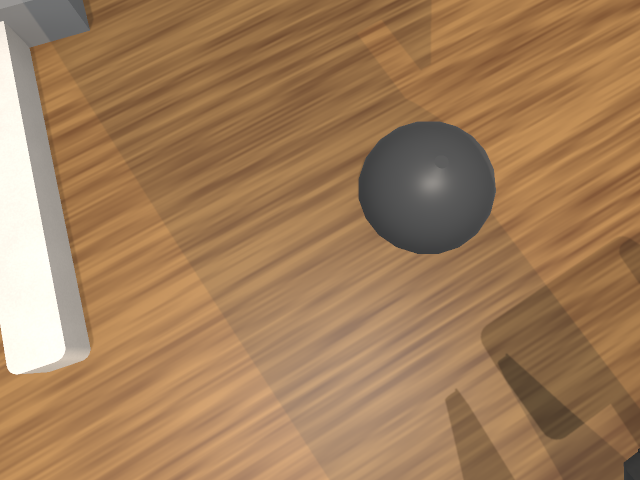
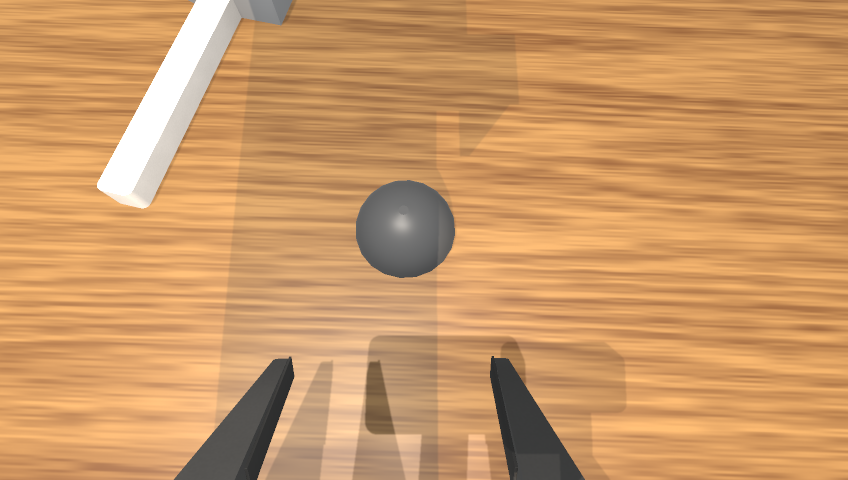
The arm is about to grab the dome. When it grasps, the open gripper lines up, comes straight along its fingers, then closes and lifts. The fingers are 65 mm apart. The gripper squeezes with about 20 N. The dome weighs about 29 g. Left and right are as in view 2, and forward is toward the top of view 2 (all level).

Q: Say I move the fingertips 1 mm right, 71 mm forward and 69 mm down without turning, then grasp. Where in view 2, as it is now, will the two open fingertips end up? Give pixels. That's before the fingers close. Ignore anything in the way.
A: (343, 236) and (466, 236)

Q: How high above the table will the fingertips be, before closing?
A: 19 mm

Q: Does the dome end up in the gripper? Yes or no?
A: No
